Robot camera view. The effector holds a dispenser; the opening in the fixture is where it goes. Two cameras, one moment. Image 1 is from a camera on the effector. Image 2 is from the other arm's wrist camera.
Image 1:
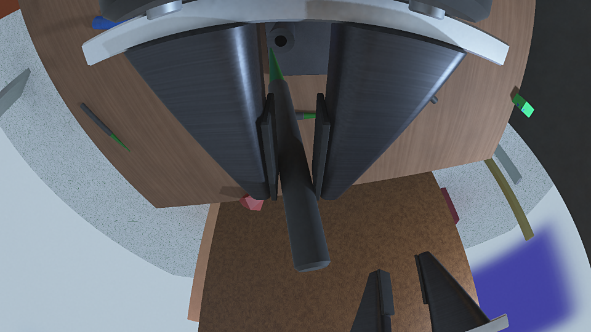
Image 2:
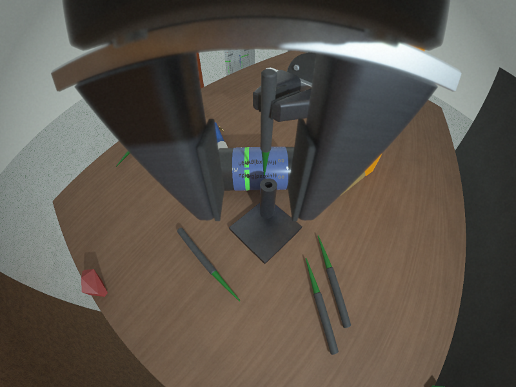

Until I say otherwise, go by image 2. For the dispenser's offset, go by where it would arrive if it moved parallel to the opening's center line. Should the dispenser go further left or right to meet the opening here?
right
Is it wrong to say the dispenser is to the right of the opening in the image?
Yes
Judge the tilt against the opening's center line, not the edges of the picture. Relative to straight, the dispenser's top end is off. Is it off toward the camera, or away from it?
toward
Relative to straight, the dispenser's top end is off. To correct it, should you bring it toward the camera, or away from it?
away
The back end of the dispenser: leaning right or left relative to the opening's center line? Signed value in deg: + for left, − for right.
-1
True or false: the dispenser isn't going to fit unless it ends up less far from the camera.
True
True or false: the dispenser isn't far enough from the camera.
False
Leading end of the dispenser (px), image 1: (270, 48)
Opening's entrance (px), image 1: (280, 41)
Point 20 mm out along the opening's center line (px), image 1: (278, 48)
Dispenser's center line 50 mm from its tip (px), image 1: (279, 93)
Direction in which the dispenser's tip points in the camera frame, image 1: [-0.16, -0.81, 0.57]
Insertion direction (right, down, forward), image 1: [0.00, -0.73, 0.69]
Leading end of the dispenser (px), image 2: (264, 174)
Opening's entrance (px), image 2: (268, 184)
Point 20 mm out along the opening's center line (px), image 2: (269, 172)
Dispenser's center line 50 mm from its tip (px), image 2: (265, 144)
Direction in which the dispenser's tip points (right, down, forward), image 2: [0.01, 0.43, 0.90]
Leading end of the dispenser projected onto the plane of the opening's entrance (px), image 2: (264, 182)
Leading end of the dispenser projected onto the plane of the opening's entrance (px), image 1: (272, 43)
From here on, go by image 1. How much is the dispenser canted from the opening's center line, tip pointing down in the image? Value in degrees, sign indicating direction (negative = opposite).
-8
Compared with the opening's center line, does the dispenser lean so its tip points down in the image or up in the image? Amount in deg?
Up, 8°
